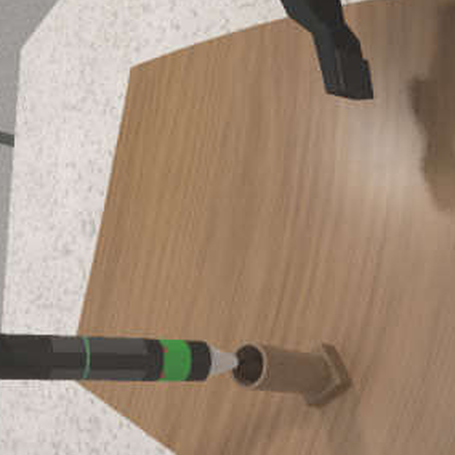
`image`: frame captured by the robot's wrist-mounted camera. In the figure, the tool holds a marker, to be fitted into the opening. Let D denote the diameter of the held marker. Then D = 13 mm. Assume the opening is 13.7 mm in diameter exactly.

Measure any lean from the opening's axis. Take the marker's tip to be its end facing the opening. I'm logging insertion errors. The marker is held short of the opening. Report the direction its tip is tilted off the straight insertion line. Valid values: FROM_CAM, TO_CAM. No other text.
TO_CAM
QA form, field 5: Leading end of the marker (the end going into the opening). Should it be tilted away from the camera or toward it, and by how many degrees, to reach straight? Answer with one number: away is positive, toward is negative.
14.9°
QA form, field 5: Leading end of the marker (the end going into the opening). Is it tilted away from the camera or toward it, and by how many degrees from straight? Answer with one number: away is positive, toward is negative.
-14.9°
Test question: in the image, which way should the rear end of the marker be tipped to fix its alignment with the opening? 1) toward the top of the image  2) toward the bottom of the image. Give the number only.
1
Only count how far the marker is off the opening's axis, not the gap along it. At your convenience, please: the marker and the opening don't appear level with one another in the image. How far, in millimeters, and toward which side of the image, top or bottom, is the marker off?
Toward the top, 0.8 mm
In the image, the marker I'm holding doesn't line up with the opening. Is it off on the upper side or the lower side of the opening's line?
upper
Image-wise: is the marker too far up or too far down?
Too far up
